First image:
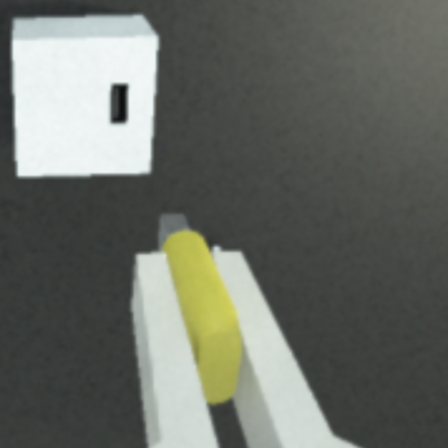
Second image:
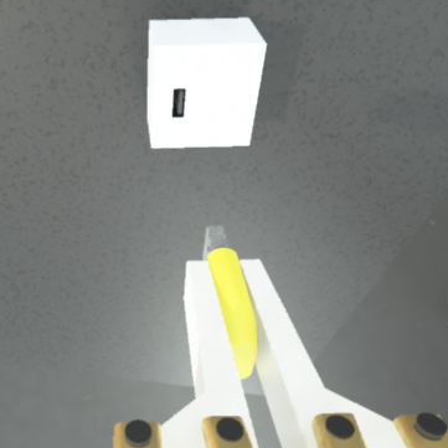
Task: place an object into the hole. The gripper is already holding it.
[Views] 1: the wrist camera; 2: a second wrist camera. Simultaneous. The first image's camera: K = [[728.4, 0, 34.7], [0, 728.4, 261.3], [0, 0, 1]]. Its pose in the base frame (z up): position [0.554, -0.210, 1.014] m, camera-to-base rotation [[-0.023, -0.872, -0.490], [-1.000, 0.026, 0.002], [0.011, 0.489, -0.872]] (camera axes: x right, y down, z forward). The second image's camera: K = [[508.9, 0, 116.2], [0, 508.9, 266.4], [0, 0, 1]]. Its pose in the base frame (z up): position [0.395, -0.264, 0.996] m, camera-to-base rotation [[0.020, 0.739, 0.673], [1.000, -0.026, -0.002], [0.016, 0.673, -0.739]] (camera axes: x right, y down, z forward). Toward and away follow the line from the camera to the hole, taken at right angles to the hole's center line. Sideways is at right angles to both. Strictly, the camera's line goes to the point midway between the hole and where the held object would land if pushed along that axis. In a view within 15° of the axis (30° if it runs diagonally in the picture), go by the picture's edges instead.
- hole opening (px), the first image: (119, 104)
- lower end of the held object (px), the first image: (169, 240)
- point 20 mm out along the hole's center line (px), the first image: (126, 125)
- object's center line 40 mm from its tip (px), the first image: (216, 363)
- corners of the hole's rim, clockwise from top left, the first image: (111, 84), (127, 83), (126, 123), (110, 124)
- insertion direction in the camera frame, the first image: [-0.01, -0.49, 0.87]
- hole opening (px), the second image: (178, 103)
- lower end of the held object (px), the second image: (212, 242)
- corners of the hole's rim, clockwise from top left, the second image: (173, 88), (185, 88), (183, 117), (171, 117)
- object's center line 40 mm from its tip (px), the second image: (239, 357)
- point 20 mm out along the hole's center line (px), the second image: (184, 126)
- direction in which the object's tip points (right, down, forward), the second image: [-0.01, -0.67, 0.74]
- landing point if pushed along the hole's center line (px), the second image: (178, 103)
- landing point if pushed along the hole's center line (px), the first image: (119, 104)
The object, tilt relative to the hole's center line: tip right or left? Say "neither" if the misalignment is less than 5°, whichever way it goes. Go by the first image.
neither
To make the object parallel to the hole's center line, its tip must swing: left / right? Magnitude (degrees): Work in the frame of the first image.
0°
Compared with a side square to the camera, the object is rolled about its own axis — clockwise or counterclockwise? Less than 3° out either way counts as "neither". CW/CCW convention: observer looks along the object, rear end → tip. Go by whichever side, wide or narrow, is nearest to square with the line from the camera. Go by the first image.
clockwise
